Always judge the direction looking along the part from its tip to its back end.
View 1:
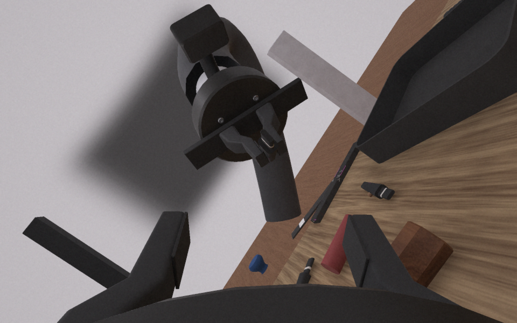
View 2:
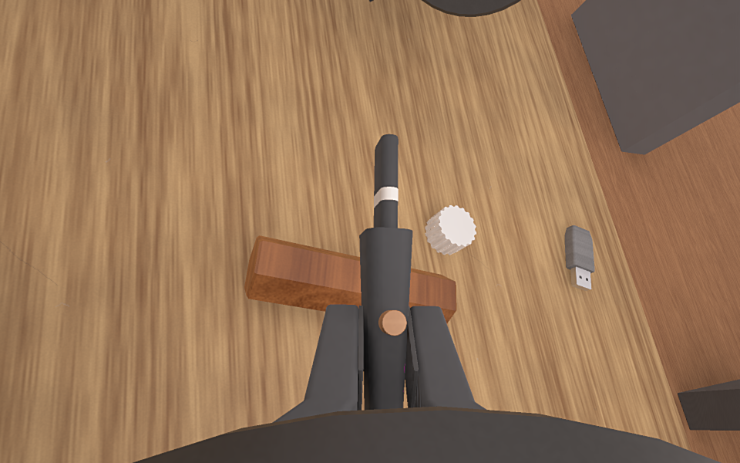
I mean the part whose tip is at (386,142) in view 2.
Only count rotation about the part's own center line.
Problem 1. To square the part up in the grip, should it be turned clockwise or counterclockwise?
Clockwise
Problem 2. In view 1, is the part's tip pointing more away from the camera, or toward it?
Toward
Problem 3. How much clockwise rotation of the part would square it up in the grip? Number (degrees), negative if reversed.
9
